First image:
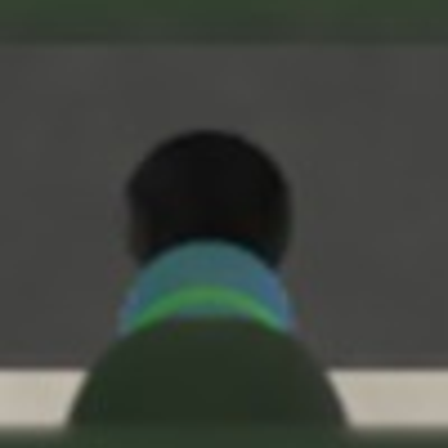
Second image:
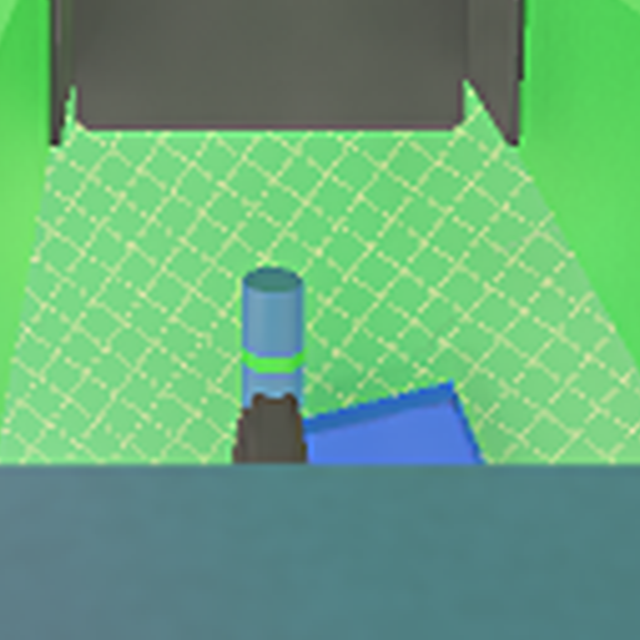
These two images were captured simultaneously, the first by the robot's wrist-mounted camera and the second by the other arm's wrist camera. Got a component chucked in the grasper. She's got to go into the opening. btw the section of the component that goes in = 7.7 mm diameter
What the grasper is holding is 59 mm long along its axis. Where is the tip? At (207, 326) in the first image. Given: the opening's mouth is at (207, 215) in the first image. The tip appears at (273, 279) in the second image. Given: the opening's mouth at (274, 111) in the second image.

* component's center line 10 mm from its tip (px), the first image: (207, 393)
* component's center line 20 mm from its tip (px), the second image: (272, 436)
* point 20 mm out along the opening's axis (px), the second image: (273, 271)
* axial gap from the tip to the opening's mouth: 21.0 mm
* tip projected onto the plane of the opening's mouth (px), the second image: (274, 110)
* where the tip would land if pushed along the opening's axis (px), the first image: (207, 212)
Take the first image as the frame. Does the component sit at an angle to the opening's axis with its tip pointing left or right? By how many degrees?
0°
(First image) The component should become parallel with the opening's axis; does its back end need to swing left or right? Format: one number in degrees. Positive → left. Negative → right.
0
